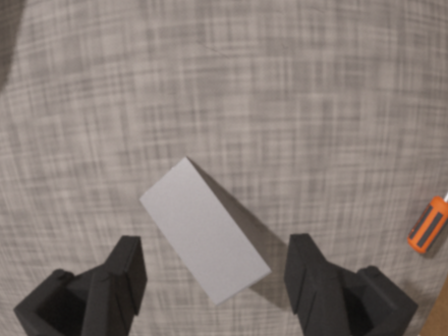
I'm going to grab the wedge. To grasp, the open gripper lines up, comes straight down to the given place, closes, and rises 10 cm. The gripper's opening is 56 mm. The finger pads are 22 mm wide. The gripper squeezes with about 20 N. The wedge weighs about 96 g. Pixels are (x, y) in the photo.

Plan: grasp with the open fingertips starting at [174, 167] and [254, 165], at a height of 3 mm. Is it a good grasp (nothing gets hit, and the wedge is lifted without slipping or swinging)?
No.
